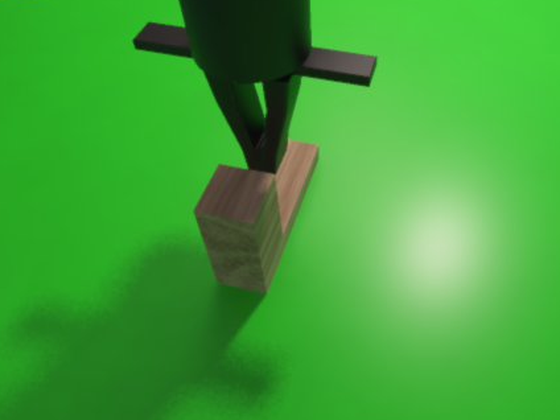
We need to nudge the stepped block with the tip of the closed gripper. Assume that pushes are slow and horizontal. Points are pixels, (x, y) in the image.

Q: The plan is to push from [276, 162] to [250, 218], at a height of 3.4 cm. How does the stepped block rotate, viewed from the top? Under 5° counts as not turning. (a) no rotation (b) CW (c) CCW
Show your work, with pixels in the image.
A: In the image, it goes mostly down.
The center of mass is at [257, 216]. Projected to the push's height, it's at [255, 207].
The push's line passes through the center of mass.
Pushing down, through the center of mass, slides it with almost no turn.
Answer: a
